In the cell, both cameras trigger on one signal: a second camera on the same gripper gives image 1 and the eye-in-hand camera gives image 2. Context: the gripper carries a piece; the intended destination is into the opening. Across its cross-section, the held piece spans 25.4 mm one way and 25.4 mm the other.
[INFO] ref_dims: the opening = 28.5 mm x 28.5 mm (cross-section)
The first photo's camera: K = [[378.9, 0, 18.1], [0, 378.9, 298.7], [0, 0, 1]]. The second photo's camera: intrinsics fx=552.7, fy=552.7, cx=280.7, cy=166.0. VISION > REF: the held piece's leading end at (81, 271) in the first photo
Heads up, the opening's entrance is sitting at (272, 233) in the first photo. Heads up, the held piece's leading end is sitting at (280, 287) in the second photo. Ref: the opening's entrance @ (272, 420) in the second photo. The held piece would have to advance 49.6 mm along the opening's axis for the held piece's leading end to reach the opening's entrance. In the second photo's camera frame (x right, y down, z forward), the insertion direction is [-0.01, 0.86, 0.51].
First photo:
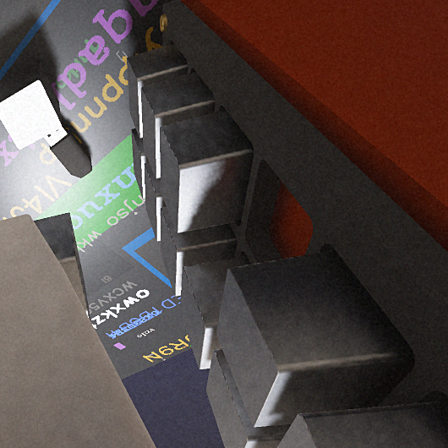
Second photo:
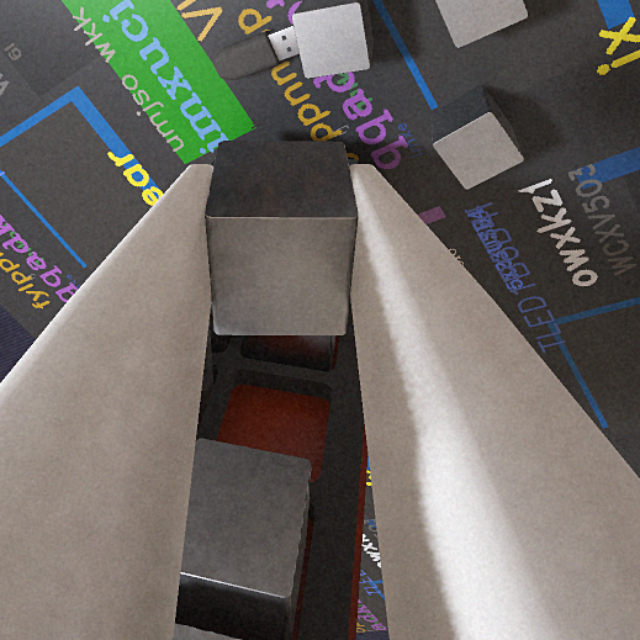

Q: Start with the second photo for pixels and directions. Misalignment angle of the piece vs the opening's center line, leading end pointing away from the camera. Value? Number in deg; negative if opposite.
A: +2

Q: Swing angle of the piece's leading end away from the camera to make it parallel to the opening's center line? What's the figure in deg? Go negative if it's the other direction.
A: -2

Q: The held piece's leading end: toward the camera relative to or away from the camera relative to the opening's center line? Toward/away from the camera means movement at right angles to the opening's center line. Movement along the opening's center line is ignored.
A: Toward

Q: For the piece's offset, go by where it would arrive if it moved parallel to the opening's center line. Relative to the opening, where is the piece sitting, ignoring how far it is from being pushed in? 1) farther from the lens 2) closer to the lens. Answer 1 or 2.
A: 2

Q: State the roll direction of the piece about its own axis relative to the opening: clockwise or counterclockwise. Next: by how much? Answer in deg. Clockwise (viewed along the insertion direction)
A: Counterclockwise, 11 degrees

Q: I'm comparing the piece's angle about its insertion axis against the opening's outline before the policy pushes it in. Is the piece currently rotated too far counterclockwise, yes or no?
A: Yes.

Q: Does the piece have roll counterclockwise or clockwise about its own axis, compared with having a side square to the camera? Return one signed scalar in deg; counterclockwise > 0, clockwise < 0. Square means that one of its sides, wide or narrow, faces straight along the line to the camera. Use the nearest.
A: 0
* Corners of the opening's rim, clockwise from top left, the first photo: (261, 155), (315, 225), (284, 309), (243, 238)
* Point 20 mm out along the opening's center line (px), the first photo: (190, 248)
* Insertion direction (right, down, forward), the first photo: [0.96, -0.17, -0.22]
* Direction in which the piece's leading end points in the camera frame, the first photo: [0.96, -0.19, -0.20]
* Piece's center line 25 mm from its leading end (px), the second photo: (281, 189)
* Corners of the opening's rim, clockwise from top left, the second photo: (234, 367), (333, 384), (319, 485), (202, 461)
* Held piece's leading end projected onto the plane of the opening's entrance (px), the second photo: (278, 434)
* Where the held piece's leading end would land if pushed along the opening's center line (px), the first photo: (280, 235)

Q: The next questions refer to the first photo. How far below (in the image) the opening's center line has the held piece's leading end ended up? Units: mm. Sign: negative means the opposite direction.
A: +0.9

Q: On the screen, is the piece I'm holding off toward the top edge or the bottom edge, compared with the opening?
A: bottom
